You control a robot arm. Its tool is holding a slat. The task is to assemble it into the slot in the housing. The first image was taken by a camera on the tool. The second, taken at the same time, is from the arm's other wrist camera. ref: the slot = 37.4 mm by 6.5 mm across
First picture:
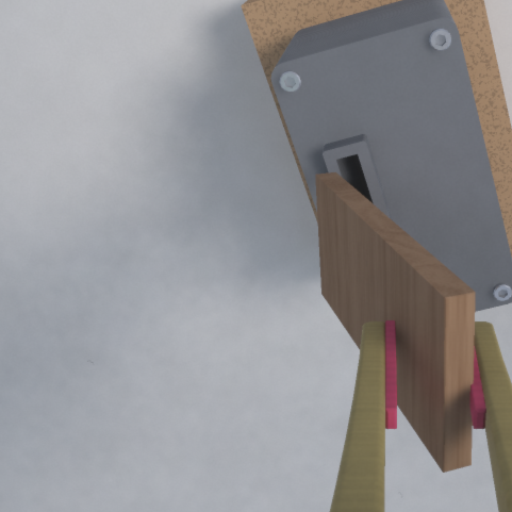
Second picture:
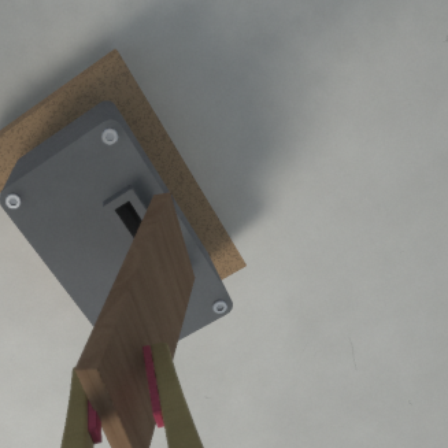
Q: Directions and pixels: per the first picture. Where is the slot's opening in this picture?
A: (364, 213)
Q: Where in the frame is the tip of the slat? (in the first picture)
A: (328, 234)
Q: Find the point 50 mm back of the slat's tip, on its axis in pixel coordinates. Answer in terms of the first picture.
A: (387, 303)
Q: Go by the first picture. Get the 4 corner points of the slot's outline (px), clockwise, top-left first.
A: (336, 159), (357, 153), (391, 263), (371, 268)
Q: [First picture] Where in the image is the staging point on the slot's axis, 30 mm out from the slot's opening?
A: (361, 260)
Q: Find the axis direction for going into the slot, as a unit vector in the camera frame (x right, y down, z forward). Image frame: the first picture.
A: [0.00, -0.42, 0.91]
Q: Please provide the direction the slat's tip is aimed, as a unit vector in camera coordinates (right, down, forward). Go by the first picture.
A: [-0.35, -0.30, 0.89]
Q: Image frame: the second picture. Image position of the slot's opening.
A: (147, 243)
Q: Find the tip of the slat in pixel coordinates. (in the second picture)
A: (175, 237)
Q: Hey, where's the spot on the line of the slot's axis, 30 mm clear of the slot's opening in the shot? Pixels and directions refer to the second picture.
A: (156, 276)
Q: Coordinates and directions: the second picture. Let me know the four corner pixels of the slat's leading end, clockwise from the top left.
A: (153, 194), (170, 191), (195, 277), (179, 279)
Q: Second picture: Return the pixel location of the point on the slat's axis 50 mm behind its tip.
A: (144, 325)
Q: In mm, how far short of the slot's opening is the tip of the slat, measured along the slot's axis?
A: 8.7 mm
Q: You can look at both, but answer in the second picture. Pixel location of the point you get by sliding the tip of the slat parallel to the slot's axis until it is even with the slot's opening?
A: (172, 229)
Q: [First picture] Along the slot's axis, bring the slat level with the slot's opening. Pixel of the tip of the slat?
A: (330, 221)
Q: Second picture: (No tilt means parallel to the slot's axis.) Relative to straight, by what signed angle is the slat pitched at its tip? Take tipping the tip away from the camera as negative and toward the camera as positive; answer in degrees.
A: +6°
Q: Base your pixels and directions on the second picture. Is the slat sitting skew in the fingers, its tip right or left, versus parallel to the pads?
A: Right
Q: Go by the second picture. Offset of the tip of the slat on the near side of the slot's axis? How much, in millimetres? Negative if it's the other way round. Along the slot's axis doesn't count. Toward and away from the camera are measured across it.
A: 2.6
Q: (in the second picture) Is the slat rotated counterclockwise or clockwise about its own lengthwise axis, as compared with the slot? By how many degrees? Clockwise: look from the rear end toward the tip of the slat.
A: Clockwise, 16°
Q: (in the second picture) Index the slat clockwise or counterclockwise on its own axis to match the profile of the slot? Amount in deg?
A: Counterclockwise, 16°
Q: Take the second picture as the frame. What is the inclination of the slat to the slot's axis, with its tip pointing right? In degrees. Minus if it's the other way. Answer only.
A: 20
